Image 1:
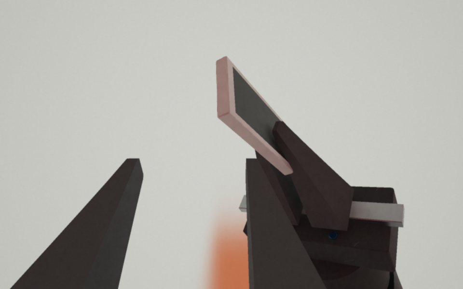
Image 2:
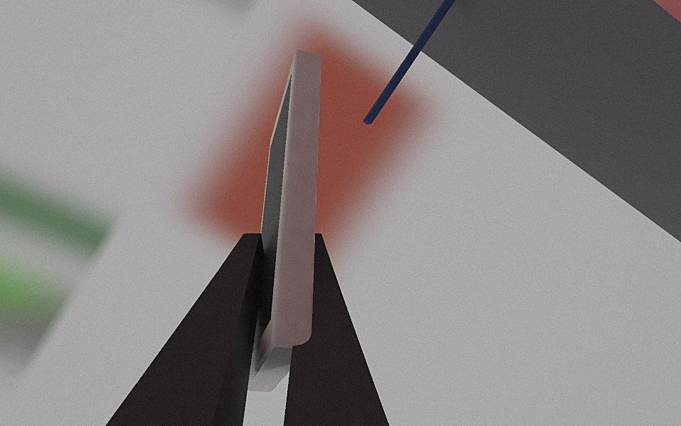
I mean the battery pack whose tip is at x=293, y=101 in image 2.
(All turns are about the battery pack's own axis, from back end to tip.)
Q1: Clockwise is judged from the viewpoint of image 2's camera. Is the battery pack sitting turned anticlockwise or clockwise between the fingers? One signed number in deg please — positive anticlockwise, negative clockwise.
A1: -17.5
